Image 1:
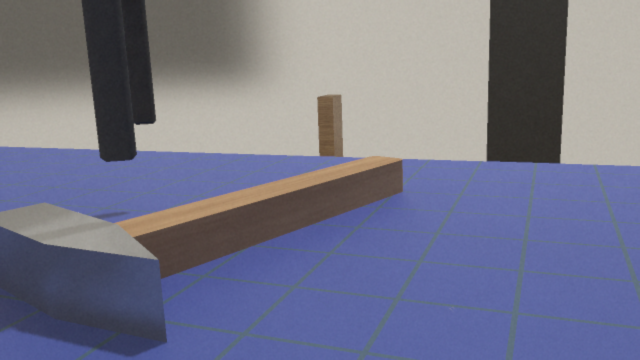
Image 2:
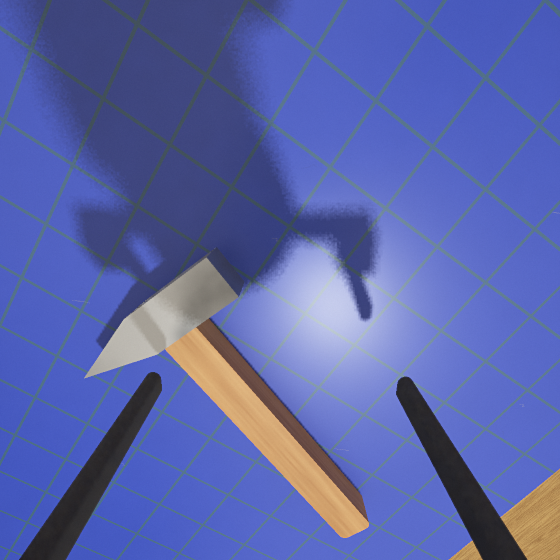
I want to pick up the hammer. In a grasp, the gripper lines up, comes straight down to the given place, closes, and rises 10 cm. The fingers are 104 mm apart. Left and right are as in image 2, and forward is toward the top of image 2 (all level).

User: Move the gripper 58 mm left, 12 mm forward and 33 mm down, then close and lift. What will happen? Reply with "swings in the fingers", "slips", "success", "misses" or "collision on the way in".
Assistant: success
